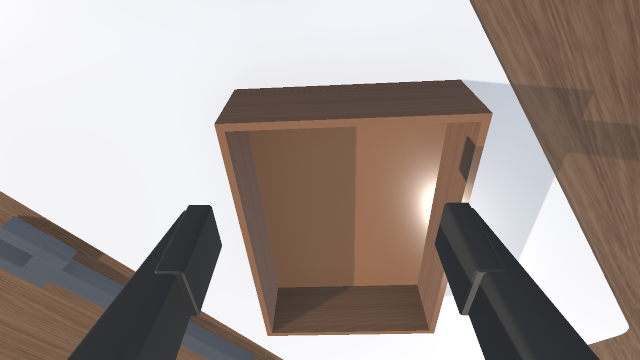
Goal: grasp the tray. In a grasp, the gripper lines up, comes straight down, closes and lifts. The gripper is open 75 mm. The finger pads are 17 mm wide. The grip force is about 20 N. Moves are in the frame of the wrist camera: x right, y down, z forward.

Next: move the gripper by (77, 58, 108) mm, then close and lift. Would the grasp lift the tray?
No.
